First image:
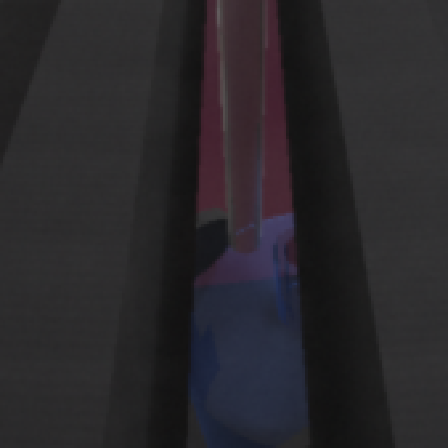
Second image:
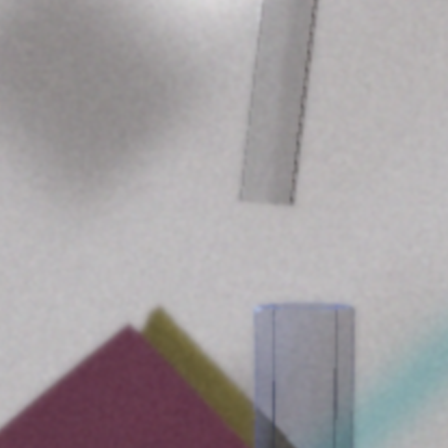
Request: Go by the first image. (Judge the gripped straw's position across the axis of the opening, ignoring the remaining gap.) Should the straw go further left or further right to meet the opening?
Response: right
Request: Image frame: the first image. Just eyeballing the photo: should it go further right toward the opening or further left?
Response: It should go further right.
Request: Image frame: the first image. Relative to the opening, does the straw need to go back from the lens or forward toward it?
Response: Back from the lens, 2.5 mm.
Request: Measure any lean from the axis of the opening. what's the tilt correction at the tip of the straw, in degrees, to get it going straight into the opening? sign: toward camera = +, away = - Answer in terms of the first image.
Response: +5.9°
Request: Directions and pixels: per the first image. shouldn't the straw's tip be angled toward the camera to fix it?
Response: yes
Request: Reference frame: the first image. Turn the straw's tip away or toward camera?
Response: toward
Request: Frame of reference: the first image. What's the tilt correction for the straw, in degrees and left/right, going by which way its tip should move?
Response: 2.7° right
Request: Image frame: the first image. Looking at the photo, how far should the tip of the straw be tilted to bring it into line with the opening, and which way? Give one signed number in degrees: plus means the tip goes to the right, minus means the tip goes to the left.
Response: 2.7°
